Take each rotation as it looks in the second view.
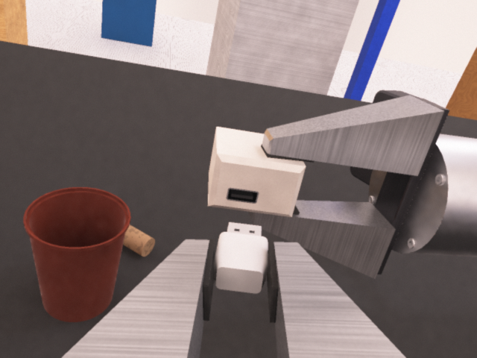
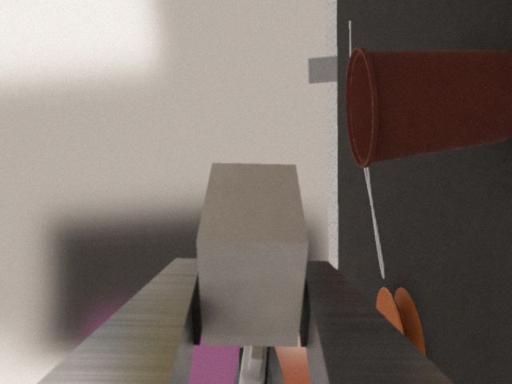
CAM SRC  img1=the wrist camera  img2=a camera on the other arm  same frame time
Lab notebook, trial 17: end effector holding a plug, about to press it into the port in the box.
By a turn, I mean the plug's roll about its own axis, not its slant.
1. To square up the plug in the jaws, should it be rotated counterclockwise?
no
